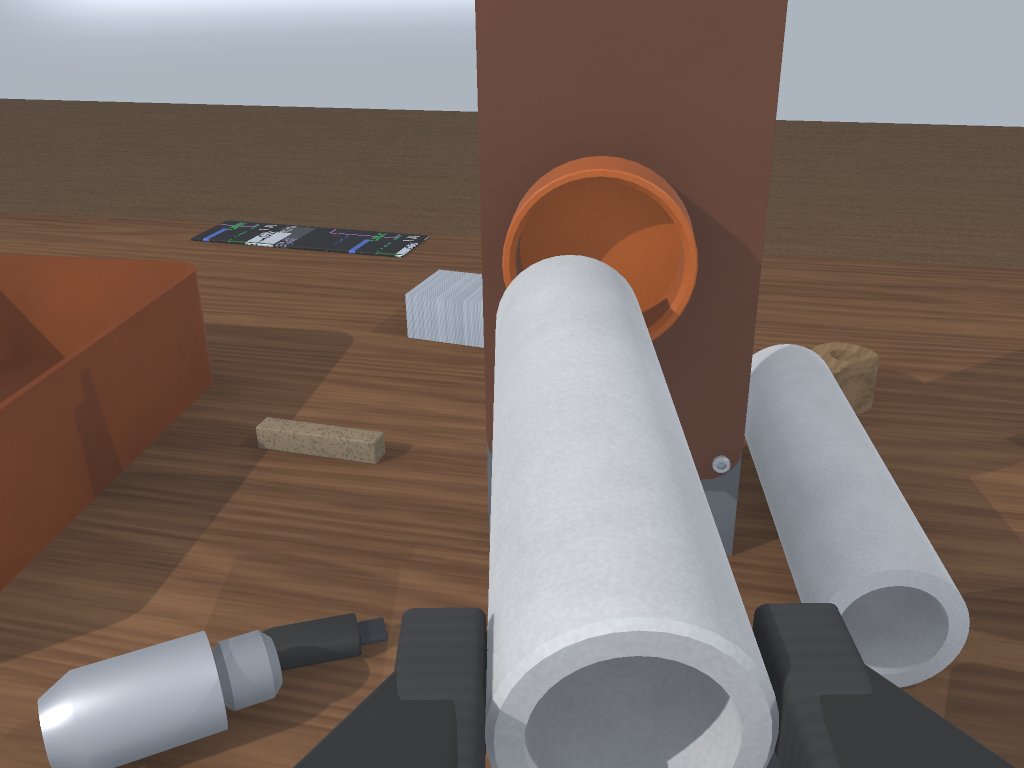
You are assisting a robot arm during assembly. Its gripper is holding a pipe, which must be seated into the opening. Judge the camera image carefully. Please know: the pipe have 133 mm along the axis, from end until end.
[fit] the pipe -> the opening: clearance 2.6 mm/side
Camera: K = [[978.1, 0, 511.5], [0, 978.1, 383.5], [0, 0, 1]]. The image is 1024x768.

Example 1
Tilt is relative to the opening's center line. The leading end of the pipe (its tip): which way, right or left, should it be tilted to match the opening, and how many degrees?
Right, 6°
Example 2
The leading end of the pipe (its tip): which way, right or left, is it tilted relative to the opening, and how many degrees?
Left, 6°
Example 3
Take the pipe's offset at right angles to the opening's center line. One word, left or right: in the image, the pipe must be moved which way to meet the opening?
right
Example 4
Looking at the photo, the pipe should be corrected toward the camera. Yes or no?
Yes
